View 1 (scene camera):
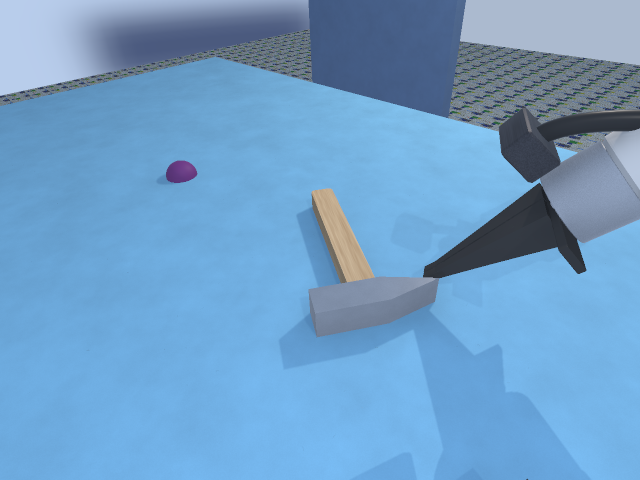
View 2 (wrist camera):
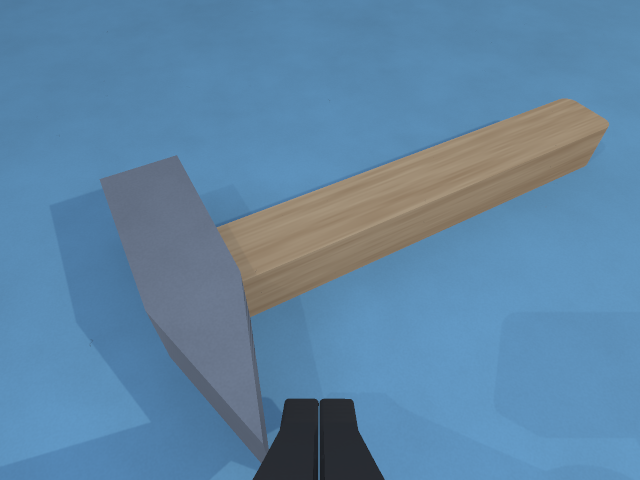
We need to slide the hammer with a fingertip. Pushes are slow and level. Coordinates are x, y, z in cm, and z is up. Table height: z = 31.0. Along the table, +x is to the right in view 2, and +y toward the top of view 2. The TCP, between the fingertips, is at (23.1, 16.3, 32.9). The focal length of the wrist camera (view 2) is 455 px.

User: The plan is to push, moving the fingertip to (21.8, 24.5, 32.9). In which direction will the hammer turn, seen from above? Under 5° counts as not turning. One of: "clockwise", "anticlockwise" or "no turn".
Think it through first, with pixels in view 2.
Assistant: The push goes from (319, 412) to (286, 205).
In view 2, it goes mostly up.
The center of mass is at (213, 266). Projected to the push's height, it's at (211, 258).
The push's line passes right of the center of mass.
Pushing up, right of the center of mass, turns it counterclockwise.
Answer: anticlockwise
